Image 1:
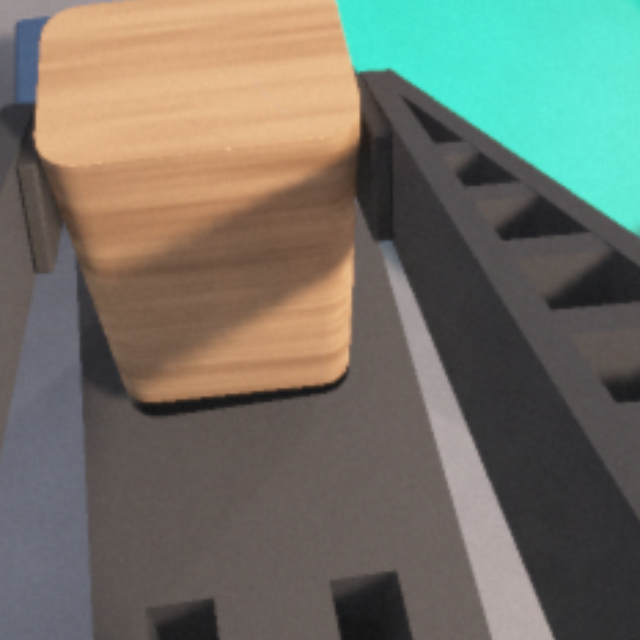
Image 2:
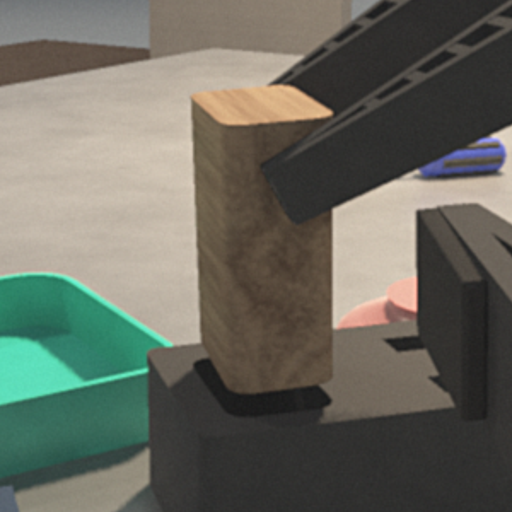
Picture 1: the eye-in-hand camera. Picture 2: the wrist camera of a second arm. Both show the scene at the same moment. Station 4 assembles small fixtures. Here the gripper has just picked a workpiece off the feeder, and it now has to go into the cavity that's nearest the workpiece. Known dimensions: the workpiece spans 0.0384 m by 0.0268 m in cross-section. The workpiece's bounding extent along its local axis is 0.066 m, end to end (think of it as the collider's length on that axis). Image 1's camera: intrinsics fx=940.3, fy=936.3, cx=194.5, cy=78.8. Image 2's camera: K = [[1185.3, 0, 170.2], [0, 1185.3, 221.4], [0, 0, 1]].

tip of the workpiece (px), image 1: [230, 319]
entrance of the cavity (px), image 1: [231, 330]
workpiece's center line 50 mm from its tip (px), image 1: [203, 145]
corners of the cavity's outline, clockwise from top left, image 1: [117, 277], [322, 249], [356, 389], [128, 422]
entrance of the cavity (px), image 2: [259, 382]
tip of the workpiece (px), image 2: [264, 357]
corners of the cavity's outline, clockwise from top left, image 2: [187, 359], [284, 349], [339, 406], [230, 420]
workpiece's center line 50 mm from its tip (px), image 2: [259, 168]
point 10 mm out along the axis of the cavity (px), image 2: [259, 345]
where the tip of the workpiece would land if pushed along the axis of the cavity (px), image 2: [263, 381]
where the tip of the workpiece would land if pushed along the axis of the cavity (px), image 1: [231, 336]

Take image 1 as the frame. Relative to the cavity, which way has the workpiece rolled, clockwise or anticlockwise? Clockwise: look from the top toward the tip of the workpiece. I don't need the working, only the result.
clockwise

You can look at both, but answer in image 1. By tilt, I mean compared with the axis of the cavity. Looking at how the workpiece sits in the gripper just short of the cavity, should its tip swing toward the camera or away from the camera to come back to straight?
Its tip should swing 2° away from the camera.

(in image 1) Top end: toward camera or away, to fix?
toward

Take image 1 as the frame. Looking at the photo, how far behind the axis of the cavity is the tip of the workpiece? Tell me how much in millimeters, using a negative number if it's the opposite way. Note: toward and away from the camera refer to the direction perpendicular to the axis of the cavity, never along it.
-1.1

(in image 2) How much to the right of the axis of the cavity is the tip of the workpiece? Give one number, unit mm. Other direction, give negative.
+1.1

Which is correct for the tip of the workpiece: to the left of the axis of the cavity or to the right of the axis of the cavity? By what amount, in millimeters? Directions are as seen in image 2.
right, 1.1 mm
